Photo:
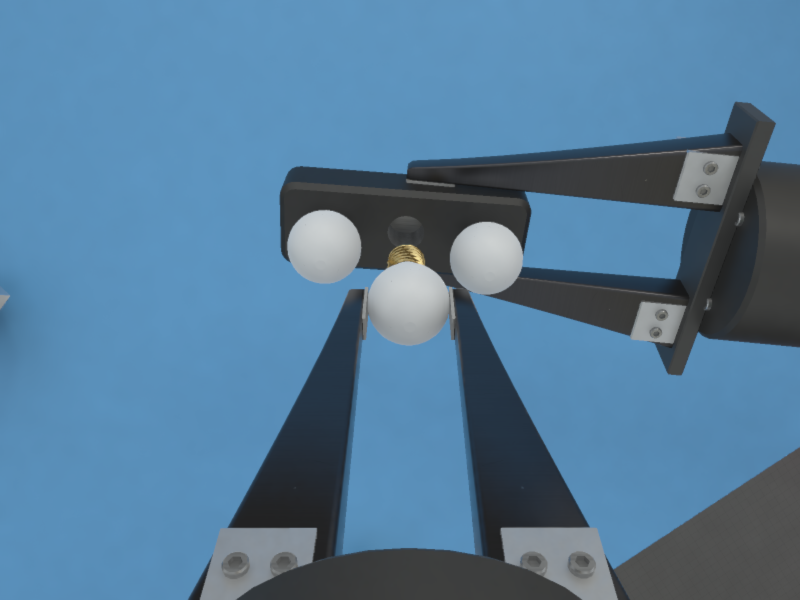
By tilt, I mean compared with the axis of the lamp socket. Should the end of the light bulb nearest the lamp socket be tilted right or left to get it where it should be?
right
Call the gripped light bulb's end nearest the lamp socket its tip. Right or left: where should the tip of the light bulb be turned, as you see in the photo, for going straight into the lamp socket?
right
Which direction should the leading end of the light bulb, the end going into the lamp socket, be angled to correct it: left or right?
right
